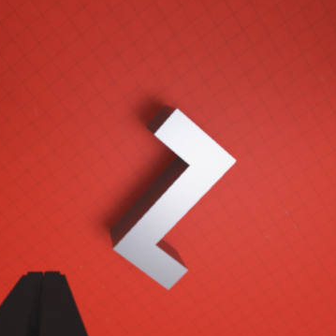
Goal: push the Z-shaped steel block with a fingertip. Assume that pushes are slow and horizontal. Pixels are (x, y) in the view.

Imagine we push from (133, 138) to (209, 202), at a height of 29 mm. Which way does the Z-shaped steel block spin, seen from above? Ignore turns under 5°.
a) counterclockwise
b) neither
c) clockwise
c
